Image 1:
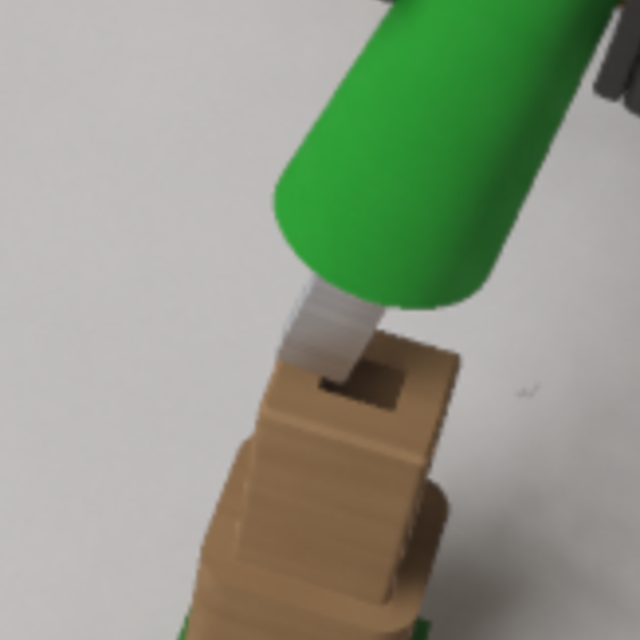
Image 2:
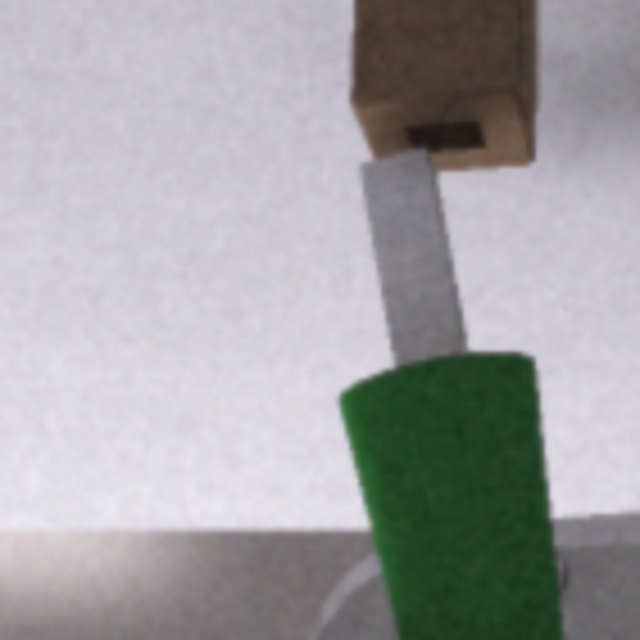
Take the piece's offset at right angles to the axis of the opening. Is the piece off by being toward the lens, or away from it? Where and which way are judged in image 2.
Away from the lens, 0.9 mm.
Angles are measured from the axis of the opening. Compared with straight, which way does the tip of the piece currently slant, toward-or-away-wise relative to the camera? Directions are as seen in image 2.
Toward the camera
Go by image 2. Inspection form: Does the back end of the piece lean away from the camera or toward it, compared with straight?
The back end leans 5° away from the camera.
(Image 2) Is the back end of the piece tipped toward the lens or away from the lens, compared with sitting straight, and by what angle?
Away from the lens, 5°
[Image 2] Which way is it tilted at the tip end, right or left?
left
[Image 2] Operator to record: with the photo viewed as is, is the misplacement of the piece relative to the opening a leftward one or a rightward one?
Leftward
